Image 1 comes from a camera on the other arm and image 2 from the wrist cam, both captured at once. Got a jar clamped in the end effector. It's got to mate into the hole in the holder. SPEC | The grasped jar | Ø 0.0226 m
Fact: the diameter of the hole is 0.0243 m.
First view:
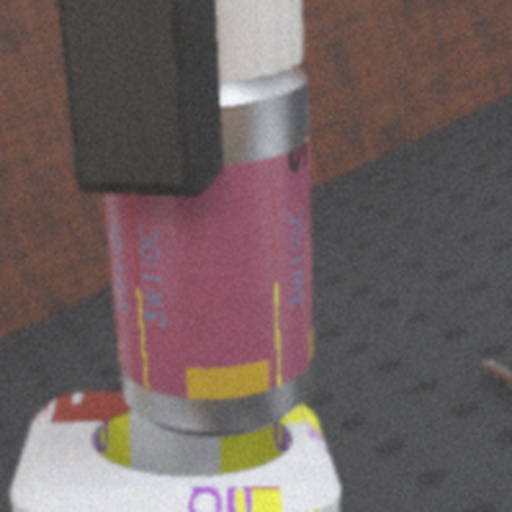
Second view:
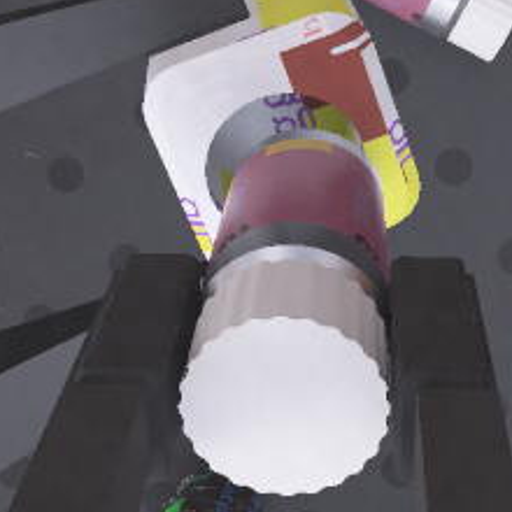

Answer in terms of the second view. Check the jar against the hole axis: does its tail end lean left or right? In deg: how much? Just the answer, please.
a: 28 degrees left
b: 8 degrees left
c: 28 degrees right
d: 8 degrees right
b
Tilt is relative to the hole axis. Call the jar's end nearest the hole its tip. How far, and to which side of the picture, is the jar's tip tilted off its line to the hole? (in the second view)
8° to the right
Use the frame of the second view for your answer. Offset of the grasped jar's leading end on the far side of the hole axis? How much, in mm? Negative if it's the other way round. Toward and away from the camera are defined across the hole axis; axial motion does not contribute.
3.0
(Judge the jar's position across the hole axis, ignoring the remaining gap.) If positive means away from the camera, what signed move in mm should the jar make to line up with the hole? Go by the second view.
-3.0 mm
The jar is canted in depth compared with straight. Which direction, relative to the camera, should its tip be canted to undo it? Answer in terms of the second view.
Toward the camera
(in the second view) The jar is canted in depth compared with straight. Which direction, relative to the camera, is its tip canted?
Away from the camera
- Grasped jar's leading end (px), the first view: (218, 399)
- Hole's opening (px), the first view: (191, 436)
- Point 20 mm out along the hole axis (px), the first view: (191, 274)
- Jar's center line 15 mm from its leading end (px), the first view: (212, 284)
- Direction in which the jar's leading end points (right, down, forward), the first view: [0.07, 0.89, 0.44]
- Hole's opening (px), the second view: (286, 169)
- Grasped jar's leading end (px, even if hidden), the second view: (307, 194)
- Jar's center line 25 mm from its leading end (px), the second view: (298, 277)
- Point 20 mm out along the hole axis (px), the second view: (298, 229)
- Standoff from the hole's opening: 4.1 mm
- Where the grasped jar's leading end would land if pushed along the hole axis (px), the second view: (304, 183)
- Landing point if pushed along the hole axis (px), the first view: (218, 430)
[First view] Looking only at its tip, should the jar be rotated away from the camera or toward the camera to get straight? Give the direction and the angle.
Toward the camera, 8°
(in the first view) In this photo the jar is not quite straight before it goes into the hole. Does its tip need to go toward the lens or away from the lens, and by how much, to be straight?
Toward the lens, 8°
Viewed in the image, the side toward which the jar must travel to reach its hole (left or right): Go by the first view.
Left
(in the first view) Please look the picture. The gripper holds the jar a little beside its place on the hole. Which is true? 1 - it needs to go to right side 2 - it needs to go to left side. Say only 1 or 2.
2
